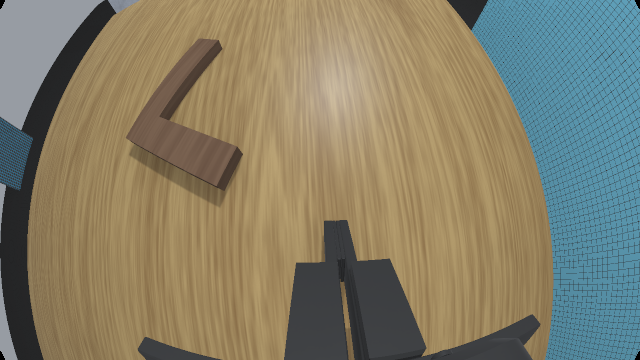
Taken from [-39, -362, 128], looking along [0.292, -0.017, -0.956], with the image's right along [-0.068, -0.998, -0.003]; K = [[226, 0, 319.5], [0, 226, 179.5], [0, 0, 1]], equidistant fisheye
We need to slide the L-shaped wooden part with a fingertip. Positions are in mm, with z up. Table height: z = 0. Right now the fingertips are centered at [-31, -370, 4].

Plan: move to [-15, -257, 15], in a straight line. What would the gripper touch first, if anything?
Nothing

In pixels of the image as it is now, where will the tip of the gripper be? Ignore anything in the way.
[152, 207]

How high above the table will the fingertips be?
15 mm

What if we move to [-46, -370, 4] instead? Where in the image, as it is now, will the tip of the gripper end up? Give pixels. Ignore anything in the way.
[337, 258]
